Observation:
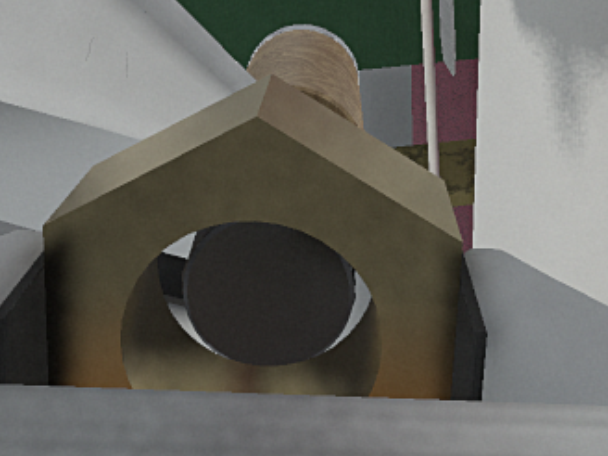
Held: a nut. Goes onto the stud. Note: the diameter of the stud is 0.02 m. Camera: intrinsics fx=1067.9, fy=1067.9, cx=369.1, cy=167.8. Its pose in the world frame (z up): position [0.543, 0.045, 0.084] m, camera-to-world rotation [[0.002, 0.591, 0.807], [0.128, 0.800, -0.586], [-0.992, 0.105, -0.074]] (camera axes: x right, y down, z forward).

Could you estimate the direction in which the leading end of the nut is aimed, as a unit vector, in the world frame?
[0.61, -0.79, -0.08]
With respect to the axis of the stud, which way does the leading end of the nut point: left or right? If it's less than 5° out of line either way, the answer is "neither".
neither
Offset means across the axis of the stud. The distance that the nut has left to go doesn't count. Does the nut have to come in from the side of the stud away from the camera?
No
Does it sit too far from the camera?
No.
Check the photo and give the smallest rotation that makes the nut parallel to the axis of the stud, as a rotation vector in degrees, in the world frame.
[0, 0, 0]
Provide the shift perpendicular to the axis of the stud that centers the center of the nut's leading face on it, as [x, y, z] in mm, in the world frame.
[7.6, 5.9, 2.0]
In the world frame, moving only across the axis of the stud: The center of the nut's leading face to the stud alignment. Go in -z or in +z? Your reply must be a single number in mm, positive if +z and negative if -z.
2.0
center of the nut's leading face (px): (267, 266)
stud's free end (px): (268, 294)
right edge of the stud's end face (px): (348, 306)
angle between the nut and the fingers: 0°
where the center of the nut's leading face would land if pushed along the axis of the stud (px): (277, 211)
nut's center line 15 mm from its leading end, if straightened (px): (255, 332)
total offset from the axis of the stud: 9.8 mm
